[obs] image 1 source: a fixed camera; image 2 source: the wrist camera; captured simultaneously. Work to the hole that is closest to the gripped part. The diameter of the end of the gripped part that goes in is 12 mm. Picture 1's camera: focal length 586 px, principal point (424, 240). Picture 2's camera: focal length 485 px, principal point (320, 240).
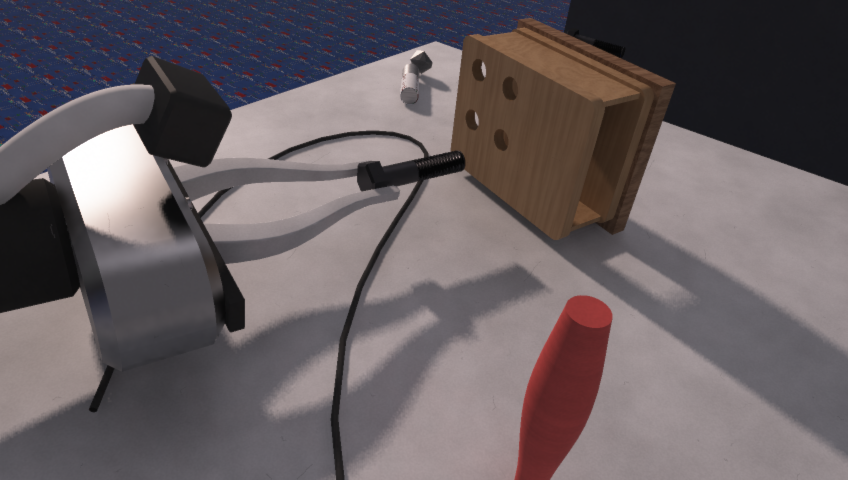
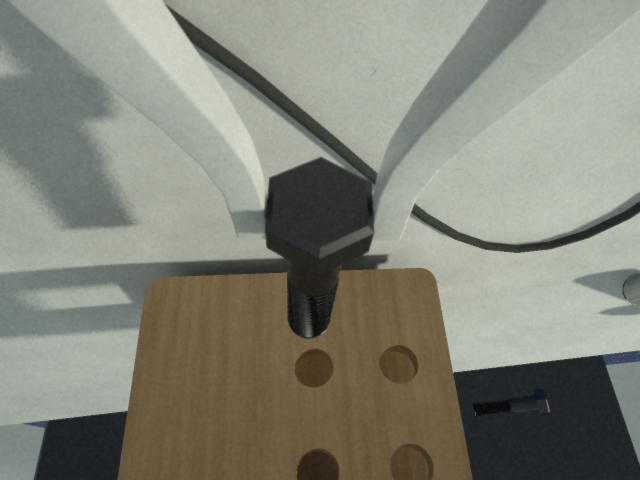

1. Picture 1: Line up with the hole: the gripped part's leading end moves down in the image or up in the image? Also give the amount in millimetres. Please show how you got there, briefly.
Leading end at (460, 160), hole at (501, 140)
Gap along the axis ≈ 28.8 mm
Pushed straight in, it lands at (500, 149)
Its miss has a component of 9.4 px down in the image
Scale that way ≈ 1.78 px/mm
Offset = 9.4 / 1.78 = 5.3 mm
Final answer: up, 5.3 mm
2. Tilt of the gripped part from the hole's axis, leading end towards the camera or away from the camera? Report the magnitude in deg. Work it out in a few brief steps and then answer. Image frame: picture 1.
Leading end at (460, 160)
50 mm back along its center line: (378, 179)
If it were straight, that would be at (380, 181)
The difference has a component of 1.4 px away from the camera
At about 0.86 px/mm, that's 1.4 / 0.86 = 1.6 mm
Its back end leans asin(1.6 / 50) = 2° that way, so its leading end points towards the camera
Final answer: towards, 2°
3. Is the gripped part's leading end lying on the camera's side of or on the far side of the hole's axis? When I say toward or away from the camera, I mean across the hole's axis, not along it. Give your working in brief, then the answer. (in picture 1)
Picture 1: leading end at (460, 160), hole at (501, 140)
Picture 2: leading end at (308, 319), hole at (313, 367)
Let g be the gap along the axis, d the offset away from picture 1's camera, and s the offset downward in picture 1
s ≈ 5.3 mm
In picture 1 it looks 24.1 mm out along the axis: 0.79 g + 0.62 d - 0.01 s = 24.1
In picture 2 it looks -1.4 mm across the axis (right is positive): 0.79 d - 0.61 s = -1.4
Solving: g = 28.8 mm, d = 2.3 mm
Final answer: far side
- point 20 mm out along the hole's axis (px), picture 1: (472, 147)
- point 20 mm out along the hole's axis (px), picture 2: (313, 348)
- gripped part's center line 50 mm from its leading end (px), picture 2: (318, 224)
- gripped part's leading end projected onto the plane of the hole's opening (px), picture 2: (309, 350)
